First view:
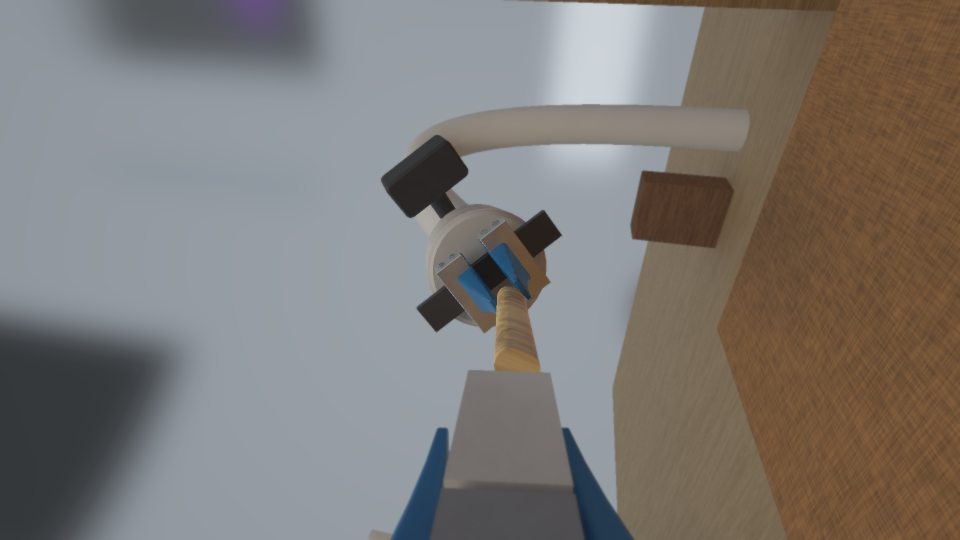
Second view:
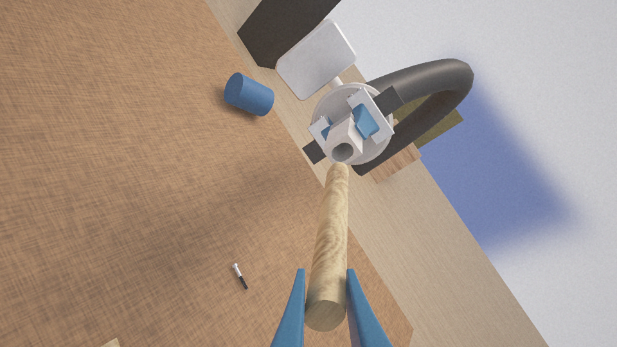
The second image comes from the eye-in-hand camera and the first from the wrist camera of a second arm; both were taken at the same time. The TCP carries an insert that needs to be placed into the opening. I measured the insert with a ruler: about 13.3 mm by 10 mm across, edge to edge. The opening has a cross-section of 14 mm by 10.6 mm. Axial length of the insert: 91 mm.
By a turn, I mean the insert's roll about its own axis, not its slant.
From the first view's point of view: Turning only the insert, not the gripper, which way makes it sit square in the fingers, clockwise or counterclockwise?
clockwise
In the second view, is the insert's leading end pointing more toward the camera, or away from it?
away
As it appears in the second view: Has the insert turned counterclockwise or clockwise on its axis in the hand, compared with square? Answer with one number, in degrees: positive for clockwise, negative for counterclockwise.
30
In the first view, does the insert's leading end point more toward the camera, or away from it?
toward
